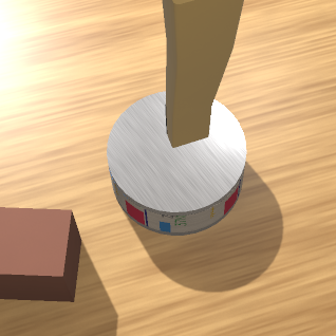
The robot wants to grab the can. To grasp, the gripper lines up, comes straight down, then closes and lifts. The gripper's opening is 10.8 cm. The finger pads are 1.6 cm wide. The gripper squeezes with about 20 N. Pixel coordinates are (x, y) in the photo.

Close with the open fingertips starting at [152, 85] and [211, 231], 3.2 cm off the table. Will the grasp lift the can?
Yes.
